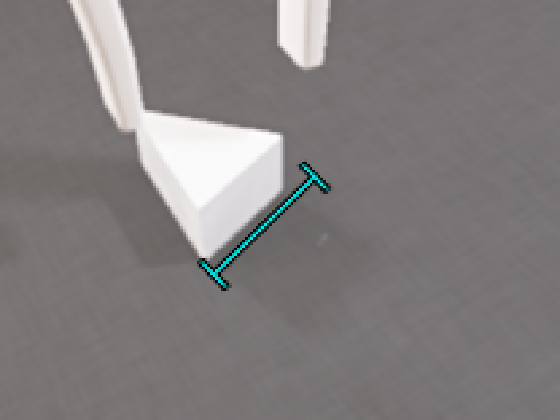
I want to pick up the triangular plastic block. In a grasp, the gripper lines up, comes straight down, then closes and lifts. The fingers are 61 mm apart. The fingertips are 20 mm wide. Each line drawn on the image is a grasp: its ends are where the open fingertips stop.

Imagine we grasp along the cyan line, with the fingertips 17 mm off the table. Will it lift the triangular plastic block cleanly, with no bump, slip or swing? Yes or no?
No
